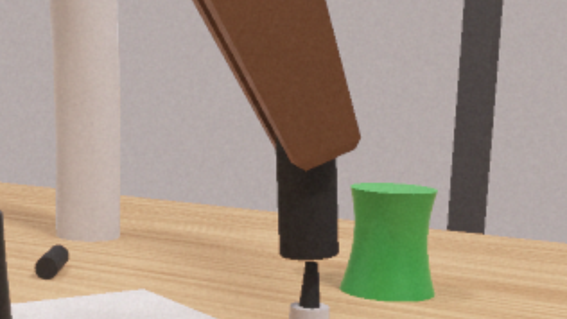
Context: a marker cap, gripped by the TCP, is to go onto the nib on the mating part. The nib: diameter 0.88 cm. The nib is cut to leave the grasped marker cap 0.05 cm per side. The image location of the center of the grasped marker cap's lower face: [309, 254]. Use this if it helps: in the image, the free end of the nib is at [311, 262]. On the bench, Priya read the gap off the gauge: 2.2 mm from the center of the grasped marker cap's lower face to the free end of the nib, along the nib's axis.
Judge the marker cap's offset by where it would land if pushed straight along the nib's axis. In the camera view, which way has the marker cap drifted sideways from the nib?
To the left
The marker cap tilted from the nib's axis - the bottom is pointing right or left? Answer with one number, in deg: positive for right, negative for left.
+4.5
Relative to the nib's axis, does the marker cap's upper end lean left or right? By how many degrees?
Left, 4.5 degrees
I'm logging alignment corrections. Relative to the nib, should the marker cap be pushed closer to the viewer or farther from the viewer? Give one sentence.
It should be pushed farther from the viewer.
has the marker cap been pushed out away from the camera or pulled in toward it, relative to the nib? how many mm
pulled in toward the camera, 3 mm
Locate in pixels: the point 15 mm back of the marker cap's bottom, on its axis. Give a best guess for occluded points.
[306, 179]
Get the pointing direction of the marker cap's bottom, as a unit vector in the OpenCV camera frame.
[0.05, 0.98, 0.17]
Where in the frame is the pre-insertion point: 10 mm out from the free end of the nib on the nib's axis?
[314, 213]
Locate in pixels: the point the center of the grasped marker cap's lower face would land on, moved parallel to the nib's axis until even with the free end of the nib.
[308, 265]
